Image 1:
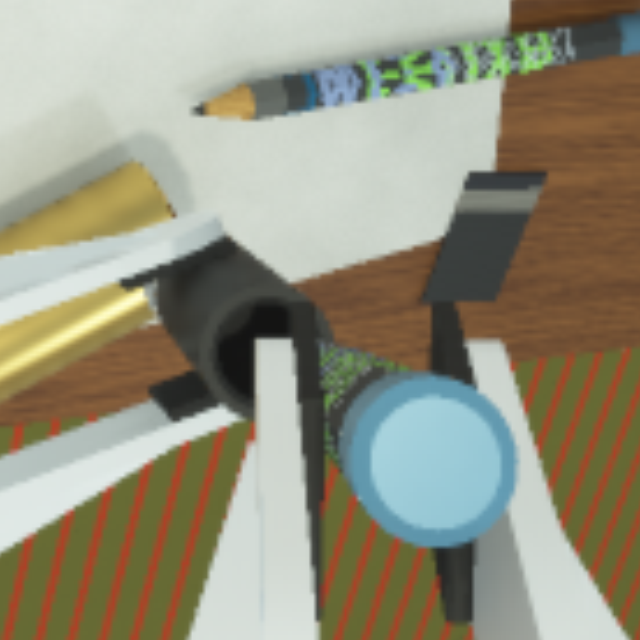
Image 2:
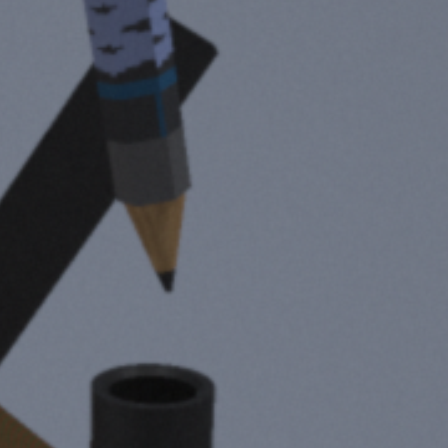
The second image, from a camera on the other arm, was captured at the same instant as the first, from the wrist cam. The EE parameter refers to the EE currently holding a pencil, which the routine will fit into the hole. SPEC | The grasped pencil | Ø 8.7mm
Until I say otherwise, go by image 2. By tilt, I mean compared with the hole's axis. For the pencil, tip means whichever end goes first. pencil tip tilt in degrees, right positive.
10
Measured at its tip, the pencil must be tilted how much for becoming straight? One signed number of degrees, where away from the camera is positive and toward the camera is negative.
-5°
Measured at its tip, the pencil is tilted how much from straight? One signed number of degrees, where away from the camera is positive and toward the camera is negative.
+5°
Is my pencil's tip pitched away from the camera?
Yes.
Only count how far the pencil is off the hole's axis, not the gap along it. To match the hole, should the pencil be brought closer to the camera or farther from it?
Closer
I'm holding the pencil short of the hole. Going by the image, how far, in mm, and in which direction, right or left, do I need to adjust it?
1.6 mm, left
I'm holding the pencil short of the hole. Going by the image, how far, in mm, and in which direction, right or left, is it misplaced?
1.6 mm, right
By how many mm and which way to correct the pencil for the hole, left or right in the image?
1.6 mm left
